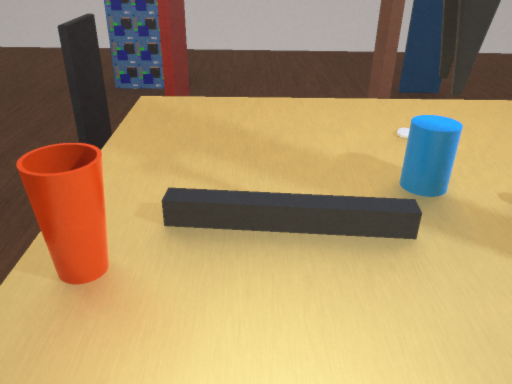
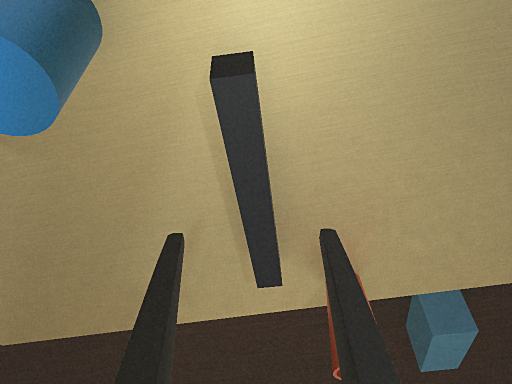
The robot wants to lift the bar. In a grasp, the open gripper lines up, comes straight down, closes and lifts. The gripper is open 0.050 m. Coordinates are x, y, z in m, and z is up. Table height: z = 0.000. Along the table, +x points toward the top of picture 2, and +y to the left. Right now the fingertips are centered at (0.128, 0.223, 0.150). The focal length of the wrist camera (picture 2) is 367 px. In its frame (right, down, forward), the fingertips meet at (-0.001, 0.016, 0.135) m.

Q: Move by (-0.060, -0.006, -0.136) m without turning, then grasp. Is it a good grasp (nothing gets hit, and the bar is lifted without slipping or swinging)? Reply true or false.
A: true
